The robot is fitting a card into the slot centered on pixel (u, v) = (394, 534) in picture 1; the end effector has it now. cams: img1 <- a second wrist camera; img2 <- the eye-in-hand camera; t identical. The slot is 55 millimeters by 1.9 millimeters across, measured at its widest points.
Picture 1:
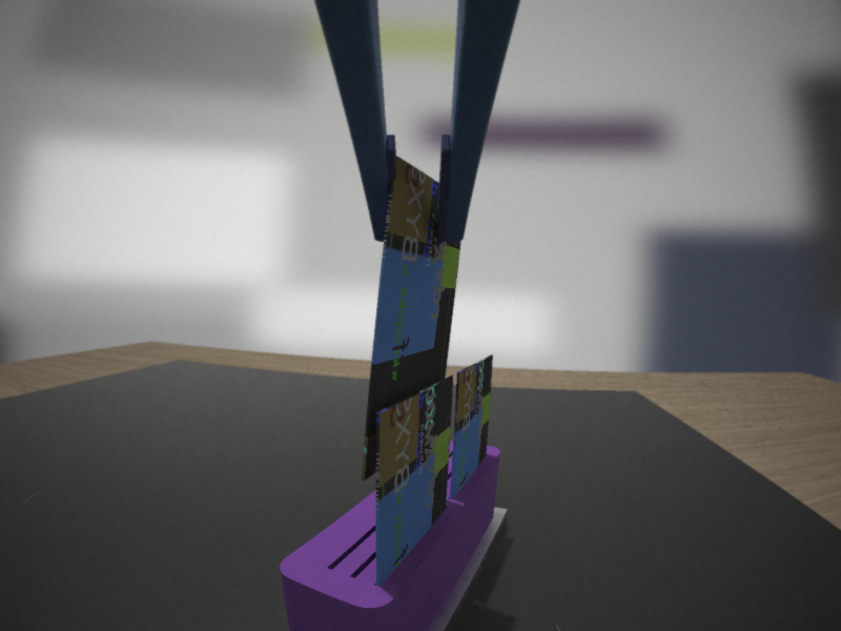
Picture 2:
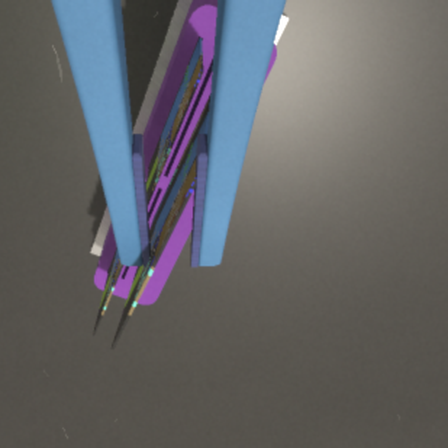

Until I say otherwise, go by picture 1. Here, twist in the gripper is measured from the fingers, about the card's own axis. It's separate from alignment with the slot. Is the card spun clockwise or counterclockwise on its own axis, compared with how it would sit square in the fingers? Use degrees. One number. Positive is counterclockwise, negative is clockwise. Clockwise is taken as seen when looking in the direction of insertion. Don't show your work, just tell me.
-24
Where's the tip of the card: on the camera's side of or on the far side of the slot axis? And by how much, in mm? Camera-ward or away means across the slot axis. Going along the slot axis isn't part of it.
Far side, 6 mm
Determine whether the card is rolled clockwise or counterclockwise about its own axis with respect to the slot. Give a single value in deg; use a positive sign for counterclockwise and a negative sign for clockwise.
-1
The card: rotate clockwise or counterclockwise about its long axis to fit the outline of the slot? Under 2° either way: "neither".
neither
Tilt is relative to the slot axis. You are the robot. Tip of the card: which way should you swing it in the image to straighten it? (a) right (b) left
a
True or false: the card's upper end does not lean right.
false
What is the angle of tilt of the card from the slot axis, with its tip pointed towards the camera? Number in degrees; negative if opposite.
-2
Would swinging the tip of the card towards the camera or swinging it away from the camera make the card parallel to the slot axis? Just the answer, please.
Towards
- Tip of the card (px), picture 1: (406, 450)
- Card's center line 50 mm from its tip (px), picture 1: (423, 297)
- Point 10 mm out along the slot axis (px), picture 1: (395, 509)
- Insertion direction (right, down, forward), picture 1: [-0.04, 1.00, 0.05]
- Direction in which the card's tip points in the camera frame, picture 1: [-0.11, 0.99, 0.09]
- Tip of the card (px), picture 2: (181, 158)
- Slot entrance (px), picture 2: (190, 117)
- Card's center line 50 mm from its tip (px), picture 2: (166, 214)
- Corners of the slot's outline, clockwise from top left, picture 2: (217, 47), (221, 49), (167, 176), (164, 174)
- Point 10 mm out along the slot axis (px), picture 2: (190, 125)
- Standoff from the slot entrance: 29 mm
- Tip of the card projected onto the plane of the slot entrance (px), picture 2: (183, 133)
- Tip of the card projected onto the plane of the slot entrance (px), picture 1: (404, 525)
